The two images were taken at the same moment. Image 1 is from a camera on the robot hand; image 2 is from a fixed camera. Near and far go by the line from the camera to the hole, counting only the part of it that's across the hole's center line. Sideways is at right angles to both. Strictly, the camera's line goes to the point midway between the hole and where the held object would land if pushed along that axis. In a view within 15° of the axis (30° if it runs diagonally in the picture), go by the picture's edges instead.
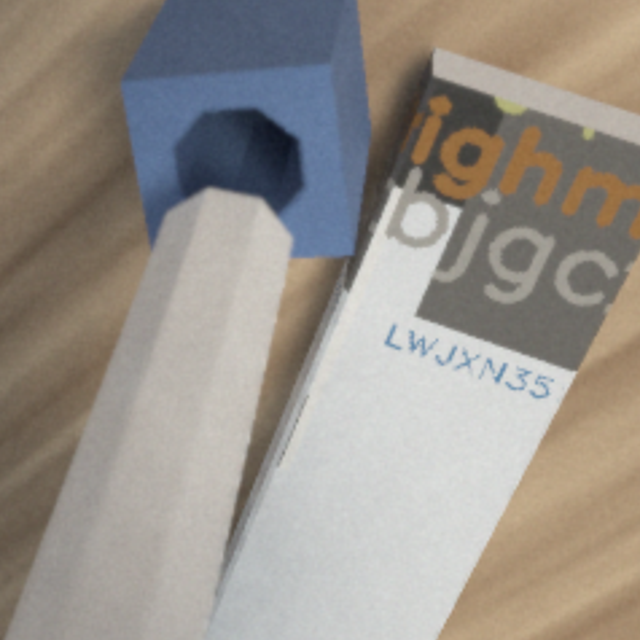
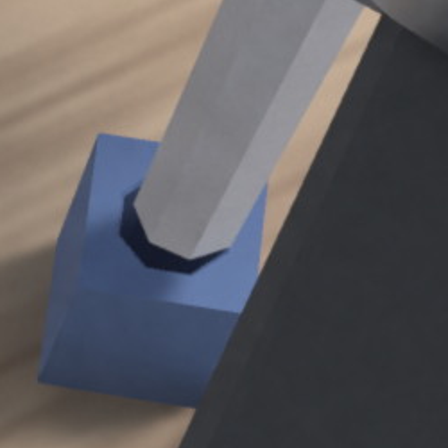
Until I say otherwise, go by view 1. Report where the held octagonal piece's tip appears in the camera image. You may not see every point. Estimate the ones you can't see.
[227, 242]
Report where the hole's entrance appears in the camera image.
[237, 169]
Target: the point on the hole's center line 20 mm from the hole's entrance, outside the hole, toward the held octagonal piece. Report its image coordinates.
[198, 290]
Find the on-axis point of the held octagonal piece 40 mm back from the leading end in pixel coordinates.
[115, 616]
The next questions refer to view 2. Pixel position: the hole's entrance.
[175, 222]
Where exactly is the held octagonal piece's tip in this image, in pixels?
[189, 210]
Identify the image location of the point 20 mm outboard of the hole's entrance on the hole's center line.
[220, 128]
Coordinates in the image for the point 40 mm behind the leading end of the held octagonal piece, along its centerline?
[285, 14]
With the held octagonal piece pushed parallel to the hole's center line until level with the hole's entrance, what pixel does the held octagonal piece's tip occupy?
[171, 245]
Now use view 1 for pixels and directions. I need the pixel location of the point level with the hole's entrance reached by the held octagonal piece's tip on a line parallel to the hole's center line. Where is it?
[241, 196]
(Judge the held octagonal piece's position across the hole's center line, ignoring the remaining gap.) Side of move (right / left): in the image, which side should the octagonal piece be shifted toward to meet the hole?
Left
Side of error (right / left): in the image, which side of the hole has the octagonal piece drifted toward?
Right
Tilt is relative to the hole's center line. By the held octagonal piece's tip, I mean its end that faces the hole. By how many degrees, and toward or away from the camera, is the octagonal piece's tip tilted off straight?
3 degrees, toward the camera.
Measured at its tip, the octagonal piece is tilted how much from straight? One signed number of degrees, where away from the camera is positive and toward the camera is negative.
-3°
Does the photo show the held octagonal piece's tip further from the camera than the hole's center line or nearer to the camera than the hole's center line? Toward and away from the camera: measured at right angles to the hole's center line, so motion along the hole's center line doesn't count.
Further
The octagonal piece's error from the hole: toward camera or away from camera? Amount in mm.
Away from camera, 2 mm.
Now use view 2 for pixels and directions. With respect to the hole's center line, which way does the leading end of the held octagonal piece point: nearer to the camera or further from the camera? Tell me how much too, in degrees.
Further, 3°
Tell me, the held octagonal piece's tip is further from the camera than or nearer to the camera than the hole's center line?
Nearer
